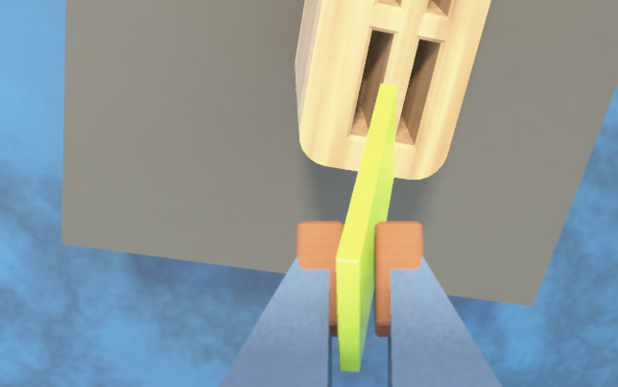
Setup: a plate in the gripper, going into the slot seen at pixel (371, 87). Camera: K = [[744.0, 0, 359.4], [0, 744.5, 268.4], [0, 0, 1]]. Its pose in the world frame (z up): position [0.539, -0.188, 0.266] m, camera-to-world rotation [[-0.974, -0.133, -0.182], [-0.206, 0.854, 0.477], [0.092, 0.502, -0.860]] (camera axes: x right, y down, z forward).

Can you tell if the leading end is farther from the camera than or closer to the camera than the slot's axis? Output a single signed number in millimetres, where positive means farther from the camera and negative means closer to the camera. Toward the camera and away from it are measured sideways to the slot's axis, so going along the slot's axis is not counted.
6

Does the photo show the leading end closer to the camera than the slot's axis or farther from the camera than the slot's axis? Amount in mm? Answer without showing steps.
farther, 6 mm

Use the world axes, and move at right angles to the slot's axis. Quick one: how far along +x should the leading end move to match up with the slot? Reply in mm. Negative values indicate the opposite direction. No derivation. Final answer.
3

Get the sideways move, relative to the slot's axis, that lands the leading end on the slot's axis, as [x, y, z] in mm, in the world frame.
[3.2, -5.4, 0.0]

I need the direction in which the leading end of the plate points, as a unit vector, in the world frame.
[-0.19, -0.17, -0.97]

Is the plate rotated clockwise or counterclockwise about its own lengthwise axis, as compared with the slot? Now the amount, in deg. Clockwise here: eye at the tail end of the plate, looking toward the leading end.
counterclockwise, 12°

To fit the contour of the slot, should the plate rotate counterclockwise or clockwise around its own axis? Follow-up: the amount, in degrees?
clockwise, 12°

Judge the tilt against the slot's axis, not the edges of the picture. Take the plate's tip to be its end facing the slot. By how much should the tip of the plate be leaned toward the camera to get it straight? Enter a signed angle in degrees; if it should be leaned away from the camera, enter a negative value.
-3°

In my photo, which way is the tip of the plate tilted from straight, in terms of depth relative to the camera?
Toward the camera

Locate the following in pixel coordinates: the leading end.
(387, 132)

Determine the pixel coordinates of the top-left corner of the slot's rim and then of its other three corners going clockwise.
(372, 30), (394, 34), (371, 139), (350, 136)

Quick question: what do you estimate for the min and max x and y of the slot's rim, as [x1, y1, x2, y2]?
[350, 30, 394, 139]

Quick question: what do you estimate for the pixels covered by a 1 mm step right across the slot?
5.5

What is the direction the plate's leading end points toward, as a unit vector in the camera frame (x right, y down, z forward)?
[0.13, -0.61, 0.79]

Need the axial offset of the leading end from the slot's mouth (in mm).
8 mm

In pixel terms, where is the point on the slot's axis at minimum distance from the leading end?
(376, 100)

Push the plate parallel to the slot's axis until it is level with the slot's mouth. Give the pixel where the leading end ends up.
(382, 118)
